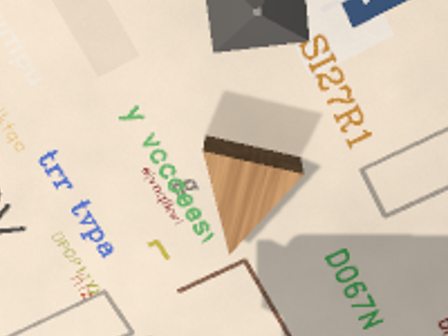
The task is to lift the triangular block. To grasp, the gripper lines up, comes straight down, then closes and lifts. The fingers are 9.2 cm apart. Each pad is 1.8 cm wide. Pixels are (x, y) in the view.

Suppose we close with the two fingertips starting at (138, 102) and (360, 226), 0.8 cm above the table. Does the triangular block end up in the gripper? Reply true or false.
true
